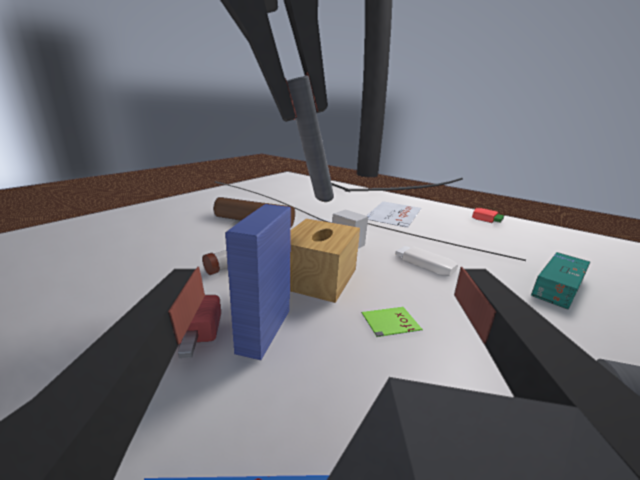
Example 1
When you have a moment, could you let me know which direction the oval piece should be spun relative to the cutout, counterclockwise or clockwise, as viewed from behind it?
Clockwise

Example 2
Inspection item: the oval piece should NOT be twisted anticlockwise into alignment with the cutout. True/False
True

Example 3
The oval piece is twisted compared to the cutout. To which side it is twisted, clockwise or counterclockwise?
Counterclockwise

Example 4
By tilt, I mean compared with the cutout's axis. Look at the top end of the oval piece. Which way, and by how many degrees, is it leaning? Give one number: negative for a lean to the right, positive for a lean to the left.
+15.1°

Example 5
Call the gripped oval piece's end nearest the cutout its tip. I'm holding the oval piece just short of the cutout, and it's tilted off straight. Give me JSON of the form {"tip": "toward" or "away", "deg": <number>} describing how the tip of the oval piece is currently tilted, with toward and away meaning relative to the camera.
{"tip": "away", "deg": 6.4}
